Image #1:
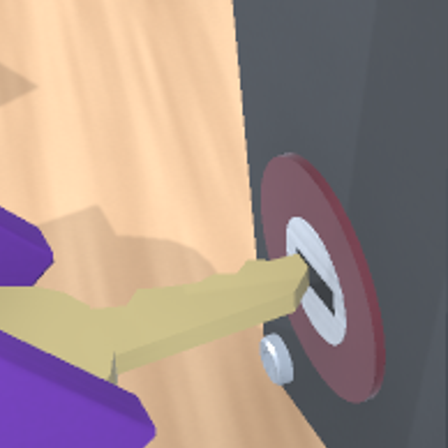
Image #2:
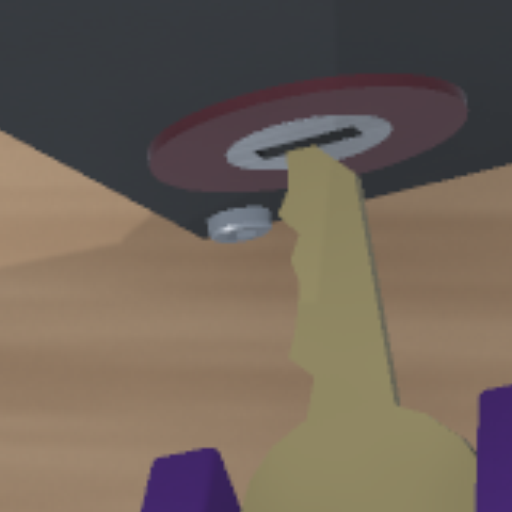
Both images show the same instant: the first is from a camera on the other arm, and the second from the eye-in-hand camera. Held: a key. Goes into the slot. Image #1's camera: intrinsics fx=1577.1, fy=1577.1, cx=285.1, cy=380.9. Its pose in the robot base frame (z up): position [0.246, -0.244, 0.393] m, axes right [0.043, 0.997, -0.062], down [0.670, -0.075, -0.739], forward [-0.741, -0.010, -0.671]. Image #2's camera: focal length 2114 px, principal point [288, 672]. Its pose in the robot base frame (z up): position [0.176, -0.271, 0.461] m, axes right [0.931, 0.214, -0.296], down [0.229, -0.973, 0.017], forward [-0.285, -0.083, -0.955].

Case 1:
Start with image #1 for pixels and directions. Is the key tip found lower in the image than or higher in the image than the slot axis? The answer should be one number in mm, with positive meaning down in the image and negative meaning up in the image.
-1.5
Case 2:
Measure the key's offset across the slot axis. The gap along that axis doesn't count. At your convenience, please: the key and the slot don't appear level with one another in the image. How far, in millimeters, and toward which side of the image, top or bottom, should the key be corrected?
Toward the bottom, 1.5 mm
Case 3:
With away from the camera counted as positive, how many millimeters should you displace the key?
1.3 mm
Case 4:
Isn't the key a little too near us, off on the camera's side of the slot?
Yes
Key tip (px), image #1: [303, 269]
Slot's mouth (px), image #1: [315, 281]
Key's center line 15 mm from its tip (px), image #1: [170, 316]
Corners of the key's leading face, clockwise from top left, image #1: [297, 253], [308, 267], [309, 285], [298, 272]
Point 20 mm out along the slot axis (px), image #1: [138, 342]
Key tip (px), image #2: [304, 152]
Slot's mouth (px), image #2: [308, 142]
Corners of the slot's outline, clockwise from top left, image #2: [252, 151], [353, 125], [364, 134], [265, 159]
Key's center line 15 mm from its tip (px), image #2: [335, 328]
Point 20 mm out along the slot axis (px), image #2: [348, 375]
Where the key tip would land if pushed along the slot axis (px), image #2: [301, 137]
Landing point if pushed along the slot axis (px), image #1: [314, 265]
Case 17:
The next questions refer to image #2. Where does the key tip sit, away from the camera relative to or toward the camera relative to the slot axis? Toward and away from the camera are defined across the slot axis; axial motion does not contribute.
Toward
